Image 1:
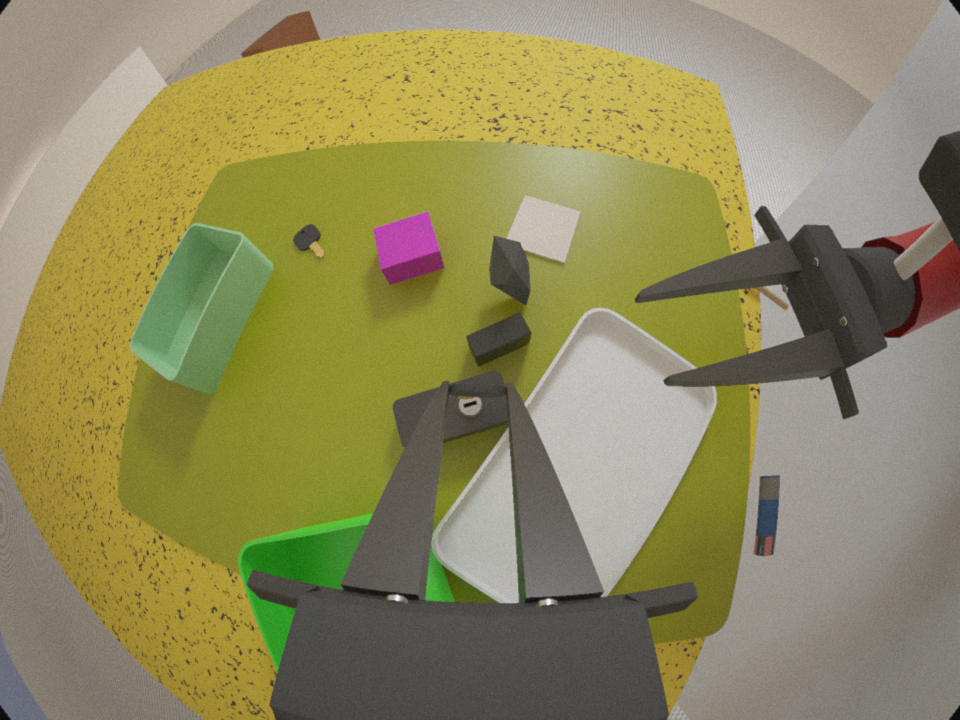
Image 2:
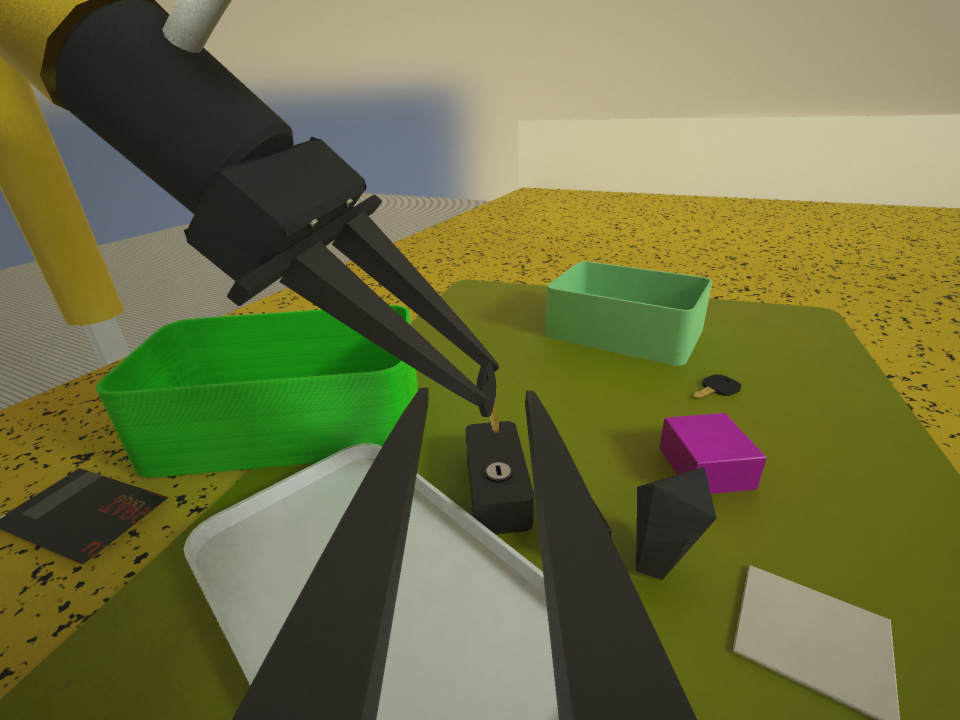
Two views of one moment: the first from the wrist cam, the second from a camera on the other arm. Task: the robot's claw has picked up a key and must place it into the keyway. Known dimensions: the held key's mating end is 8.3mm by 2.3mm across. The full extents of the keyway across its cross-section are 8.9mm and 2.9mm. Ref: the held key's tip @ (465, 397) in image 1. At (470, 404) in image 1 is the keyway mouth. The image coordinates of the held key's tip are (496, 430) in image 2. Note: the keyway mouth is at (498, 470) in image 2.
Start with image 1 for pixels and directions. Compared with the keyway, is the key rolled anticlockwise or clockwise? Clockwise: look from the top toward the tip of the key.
clockwise
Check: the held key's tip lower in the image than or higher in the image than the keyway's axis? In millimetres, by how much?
0.7 mm lower
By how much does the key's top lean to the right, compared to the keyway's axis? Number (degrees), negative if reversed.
14.8
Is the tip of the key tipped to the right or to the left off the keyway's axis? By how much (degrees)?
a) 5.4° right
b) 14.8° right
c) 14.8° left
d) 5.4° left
c
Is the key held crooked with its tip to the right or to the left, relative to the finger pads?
left
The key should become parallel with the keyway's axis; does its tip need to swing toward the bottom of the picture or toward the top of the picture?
down
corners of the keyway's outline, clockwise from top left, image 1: (462, 404), (476, 400), (477, 404), (464, 408)
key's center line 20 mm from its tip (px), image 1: (471, 394)
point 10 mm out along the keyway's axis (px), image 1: (468, 401)
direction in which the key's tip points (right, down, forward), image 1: [-0.20, 0.19, 0.96]
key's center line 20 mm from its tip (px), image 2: (491, 407)
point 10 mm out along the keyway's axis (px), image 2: (498, 457)
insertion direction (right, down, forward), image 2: [0.04, 0.88, 0.48]
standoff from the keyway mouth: 28.5 mm
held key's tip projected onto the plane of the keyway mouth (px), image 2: (497, 469)
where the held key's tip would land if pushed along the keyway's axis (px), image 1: (469, 405)
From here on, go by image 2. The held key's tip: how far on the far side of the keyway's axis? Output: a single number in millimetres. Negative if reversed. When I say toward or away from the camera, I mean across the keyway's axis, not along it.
0.7
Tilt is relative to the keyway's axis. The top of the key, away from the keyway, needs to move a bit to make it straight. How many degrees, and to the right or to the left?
7.7° to the right
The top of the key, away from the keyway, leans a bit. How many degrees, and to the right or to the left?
7.7° to the left
